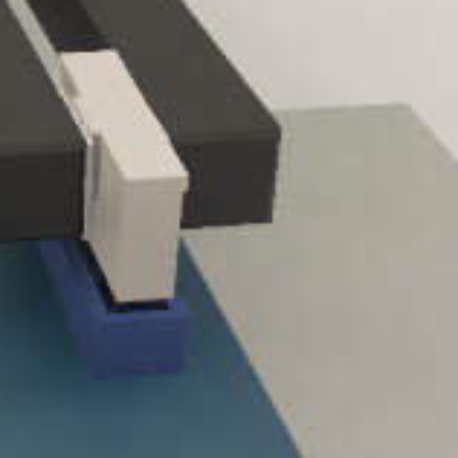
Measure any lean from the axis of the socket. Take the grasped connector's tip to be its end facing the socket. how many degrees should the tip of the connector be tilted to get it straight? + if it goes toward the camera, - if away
+2°
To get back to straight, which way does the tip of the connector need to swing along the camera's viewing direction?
Toward the camera
